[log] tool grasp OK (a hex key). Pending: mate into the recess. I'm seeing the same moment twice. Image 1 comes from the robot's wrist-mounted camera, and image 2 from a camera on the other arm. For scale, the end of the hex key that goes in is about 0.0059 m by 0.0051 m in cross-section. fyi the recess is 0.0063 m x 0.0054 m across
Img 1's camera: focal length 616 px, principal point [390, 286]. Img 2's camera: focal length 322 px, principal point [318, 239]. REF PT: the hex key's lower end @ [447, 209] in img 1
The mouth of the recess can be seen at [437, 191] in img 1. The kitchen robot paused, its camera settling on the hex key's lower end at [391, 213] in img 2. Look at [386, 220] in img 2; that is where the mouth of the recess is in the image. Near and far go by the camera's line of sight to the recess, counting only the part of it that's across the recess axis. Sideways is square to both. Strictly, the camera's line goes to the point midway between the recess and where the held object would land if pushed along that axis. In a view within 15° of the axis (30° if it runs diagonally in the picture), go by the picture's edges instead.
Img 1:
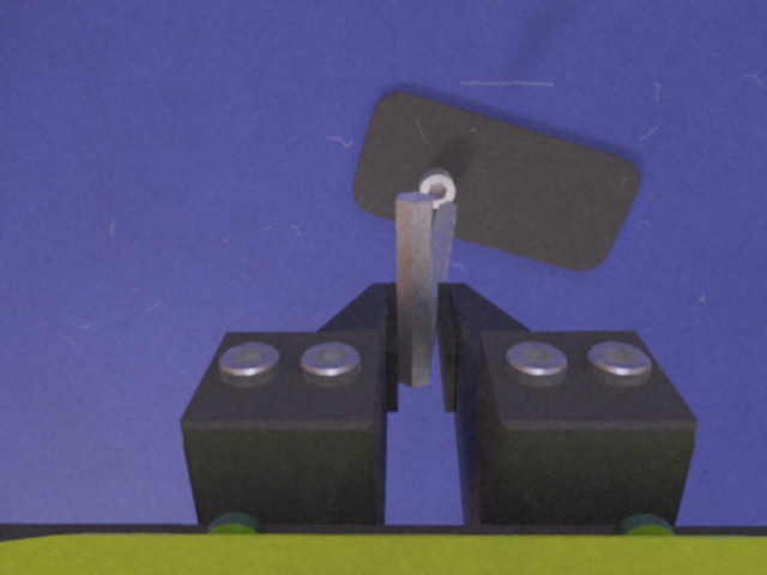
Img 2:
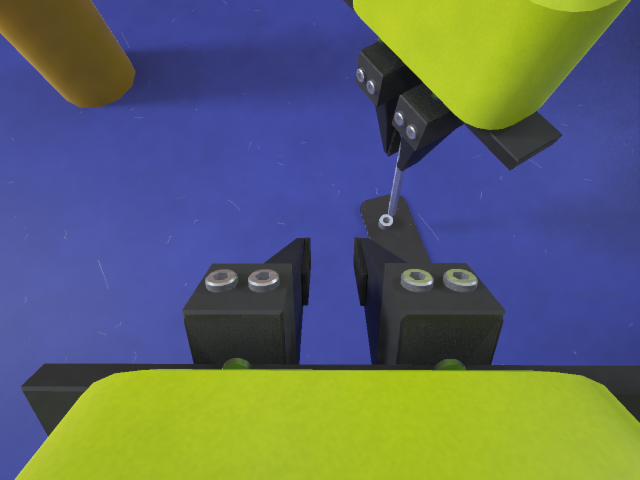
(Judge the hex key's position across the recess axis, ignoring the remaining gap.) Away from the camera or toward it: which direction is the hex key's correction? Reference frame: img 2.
Away from the camera.
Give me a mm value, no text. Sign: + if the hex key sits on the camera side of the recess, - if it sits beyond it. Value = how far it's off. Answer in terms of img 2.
1
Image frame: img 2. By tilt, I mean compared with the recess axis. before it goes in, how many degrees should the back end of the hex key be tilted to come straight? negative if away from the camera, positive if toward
+4.0°
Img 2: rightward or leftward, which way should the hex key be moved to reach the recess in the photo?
leftward
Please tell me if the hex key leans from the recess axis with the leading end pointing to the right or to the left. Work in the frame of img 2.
right
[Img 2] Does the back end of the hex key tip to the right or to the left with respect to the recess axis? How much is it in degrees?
6.6° left
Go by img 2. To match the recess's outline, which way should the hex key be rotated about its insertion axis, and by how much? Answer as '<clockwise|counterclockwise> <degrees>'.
clockwise 16.8
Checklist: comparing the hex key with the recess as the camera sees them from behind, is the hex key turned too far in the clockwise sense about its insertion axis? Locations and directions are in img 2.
No
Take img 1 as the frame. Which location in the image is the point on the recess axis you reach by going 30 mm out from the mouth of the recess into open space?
[443, 224]
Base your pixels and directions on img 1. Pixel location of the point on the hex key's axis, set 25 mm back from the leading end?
[440, 241]
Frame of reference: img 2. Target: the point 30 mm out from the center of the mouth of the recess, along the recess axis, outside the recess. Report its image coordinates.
[393, 203]
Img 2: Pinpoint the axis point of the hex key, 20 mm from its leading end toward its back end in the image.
[394, 198]
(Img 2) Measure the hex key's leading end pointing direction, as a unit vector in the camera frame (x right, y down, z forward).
[0.10, 0.46, 0.88]
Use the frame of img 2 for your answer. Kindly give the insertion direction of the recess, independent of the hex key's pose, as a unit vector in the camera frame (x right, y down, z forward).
[0.02, 0.35, 0.93]
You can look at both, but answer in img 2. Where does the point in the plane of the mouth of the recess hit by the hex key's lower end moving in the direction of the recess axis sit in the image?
[387, 222]
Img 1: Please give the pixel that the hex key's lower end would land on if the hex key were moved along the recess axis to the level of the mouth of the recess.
[444, 193]
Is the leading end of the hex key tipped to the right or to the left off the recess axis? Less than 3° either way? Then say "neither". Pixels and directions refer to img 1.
right
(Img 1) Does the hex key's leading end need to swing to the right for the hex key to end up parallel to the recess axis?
no
